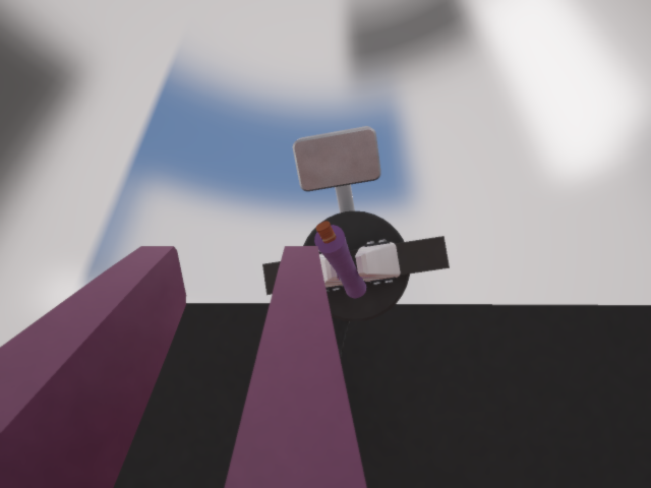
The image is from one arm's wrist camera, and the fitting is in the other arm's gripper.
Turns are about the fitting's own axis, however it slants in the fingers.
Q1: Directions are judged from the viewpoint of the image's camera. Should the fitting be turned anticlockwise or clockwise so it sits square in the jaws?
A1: Clockwise
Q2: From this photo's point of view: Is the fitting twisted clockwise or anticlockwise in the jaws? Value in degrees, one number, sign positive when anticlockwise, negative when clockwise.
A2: 17
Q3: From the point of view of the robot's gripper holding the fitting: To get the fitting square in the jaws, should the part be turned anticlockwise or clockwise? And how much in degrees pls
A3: Anticlockwise, 17°
